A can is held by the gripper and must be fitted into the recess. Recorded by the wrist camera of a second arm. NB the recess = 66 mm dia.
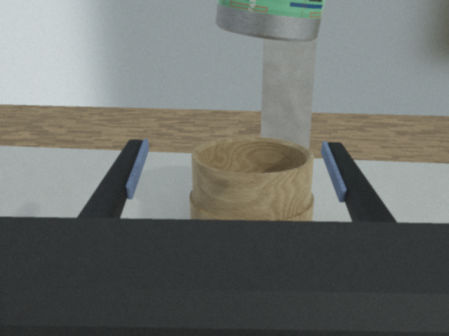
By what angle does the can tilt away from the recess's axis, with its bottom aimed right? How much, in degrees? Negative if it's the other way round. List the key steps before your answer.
Bottom at (265, 32)
10 mm back along its center line: (268, 15)
If it were straight, that would be at (266, 14)
The difference has a component of 2.2 px right
At about 1.68 px/mm, that's 2.2 / 1.68 = 1.3 mm
Its tail end leans asin(1.3 / 10) = 7° that way, so its bottom points left
So: -7

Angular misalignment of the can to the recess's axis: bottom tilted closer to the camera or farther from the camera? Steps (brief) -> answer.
If it were straight, the can would be seen about 88° from end-on
It's seen about 83° from end-on
Its tail end leans 88 - 83 = 5° closer to the camera, so its bottom points farther from the camera
So: farther

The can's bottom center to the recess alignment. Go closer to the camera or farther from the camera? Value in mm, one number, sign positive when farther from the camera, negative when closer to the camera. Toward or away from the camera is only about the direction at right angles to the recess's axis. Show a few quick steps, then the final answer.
Bottom at (265, 32), recess at (252, 153)
Gap along the axis ≈ 69.4 mm
Pushed straight in, it lands at (262, 141)
Its miss has a component of 11.3 px farther from the camera
Scale that way ≈ 0.46 px/mm
Offset = 11.3 / 0.46 = 24.6 mm
So: -24.6

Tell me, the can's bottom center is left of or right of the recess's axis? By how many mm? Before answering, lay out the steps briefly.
Bottom at (265, 32), recess at (252, 153)
Gap along the axis ≈ 69.4 mm
Pushed straight in, it lands at (262, 141)
Its miss has a component of 10.0 px right
Scale that way ≈ 1.57 px/mm
Offset = 10.0 / 1.57 = 6.4 mm
So: right, 6.4 mm
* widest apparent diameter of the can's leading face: 96 px
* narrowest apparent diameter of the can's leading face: 12 px
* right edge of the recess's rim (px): (306, 154)
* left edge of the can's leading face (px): (218, 25)
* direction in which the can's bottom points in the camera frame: [-0.12, 0.90, 0.43]
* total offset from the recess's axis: 25.2 mm
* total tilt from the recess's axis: 9 degrees
